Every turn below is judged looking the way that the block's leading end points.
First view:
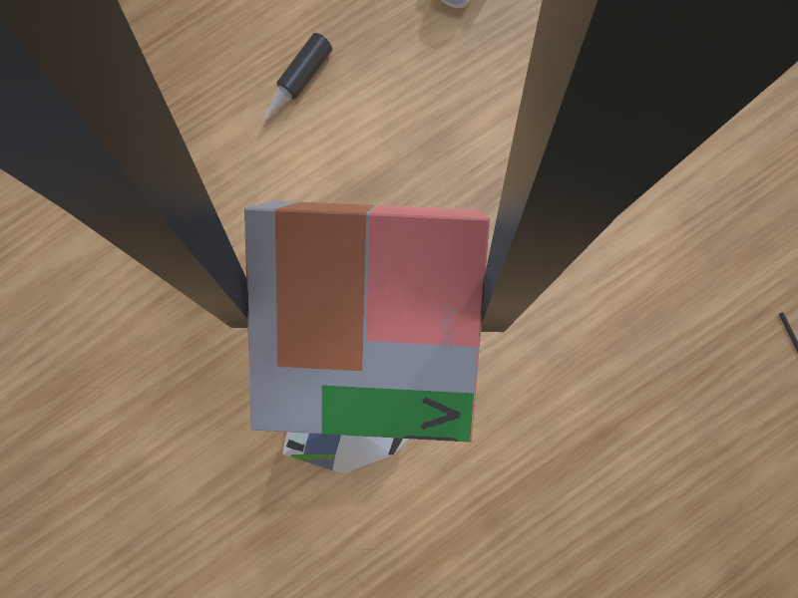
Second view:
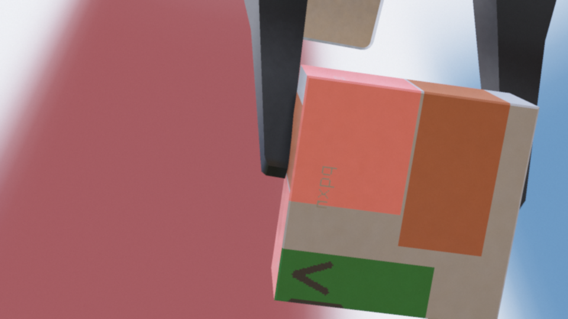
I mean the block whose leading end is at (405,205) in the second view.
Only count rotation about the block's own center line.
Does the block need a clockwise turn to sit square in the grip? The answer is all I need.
No
